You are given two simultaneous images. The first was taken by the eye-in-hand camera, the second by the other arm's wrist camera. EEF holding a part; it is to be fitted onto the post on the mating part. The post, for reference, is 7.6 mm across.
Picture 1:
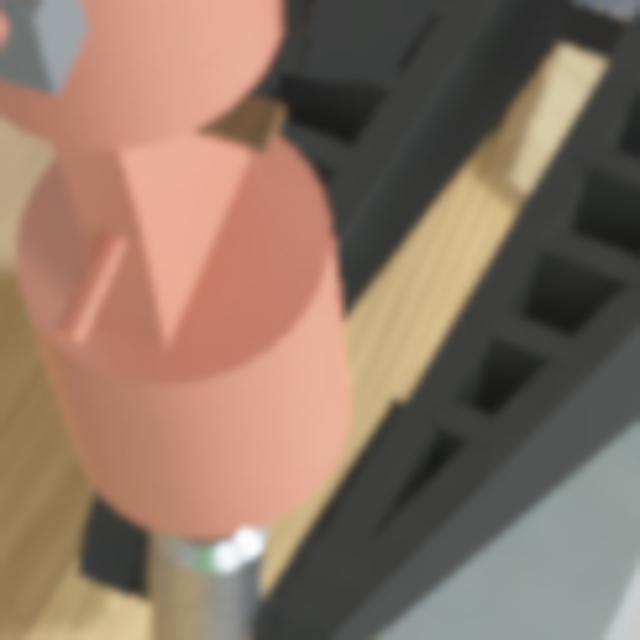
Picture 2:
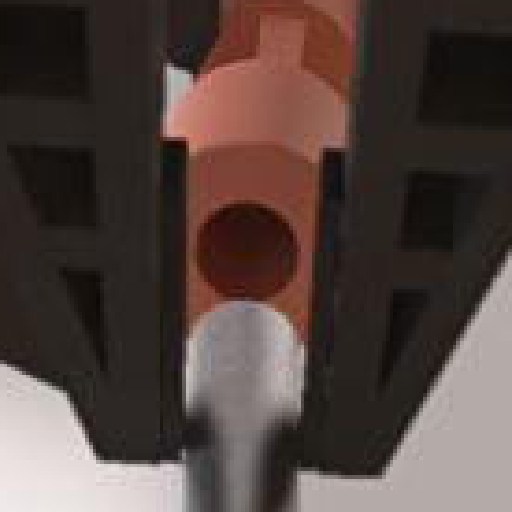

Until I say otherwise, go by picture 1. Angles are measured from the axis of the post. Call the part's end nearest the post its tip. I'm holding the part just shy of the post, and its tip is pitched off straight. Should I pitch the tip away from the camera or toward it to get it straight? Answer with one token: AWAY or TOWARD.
TOWARD
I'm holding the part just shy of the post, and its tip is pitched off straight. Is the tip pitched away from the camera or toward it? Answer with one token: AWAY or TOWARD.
AWAY
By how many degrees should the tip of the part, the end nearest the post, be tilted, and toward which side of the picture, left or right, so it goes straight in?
6.4° to the left
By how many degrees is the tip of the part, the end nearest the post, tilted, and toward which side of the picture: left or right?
6.4° to the right
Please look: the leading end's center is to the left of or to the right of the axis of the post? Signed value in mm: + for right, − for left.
0.0
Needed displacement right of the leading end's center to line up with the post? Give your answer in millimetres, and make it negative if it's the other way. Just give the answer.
0.0
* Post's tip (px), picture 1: (208, 511)
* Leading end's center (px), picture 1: (210, 410)
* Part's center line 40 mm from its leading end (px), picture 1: (128, 51)
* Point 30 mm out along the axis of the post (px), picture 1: (216, 241)
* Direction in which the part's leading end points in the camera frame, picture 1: [0.10, 0.41, 0.91]
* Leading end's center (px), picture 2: (246, 253)
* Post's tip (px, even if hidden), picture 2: (243, 340)
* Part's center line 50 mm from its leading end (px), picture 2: (278, 65)
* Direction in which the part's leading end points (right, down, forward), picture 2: [-0.03, 0.56, -0.82]
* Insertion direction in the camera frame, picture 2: [0.02, 0.68, -0.73]
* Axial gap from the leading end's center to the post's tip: 12.2 mm
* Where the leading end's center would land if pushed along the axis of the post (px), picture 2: (244, 339)
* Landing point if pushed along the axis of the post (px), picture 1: (207, 510)
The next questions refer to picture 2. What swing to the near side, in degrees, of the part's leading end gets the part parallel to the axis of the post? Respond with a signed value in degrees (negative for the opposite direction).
-8.5
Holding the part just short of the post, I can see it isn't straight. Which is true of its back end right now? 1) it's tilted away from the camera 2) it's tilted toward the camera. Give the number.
1
